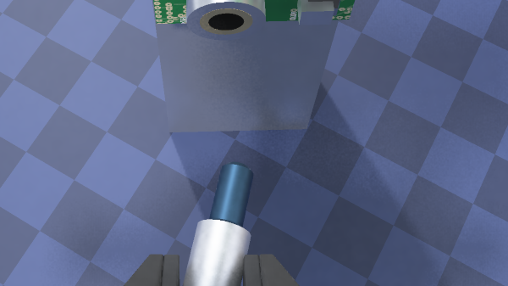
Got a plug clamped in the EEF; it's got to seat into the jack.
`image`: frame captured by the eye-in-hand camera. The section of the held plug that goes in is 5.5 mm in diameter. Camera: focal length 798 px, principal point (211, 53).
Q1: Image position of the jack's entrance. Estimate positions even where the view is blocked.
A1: (226, 21)
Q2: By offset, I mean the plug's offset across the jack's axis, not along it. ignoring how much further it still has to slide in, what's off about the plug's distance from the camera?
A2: it's too far
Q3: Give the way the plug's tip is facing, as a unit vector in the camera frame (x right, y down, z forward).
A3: [0.22, -0.84, 0.50]
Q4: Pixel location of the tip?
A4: (238, 166)
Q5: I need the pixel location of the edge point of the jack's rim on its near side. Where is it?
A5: (225, 13)
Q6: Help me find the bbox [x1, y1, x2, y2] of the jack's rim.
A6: [208, 13, 243, 30]
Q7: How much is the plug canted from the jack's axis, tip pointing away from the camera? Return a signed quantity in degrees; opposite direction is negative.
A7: 5
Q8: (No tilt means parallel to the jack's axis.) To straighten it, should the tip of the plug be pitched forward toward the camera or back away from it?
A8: The tip should be pitched forward toward the camera.
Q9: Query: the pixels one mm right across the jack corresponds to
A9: 5.7
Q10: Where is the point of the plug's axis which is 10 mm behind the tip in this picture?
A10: (225, 224)
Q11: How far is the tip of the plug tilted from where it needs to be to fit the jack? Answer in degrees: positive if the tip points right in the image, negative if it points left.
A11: +14°
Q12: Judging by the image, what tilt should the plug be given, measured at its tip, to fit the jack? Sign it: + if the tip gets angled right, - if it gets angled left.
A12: -14°
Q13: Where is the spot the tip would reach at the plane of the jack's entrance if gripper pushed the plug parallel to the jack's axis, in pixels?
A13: (232, 32)
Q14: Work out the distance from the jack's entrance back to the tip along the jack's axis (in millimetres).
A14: 25.1
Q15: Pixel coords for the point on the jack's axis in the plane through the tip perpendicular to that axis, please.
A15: (231, 159)
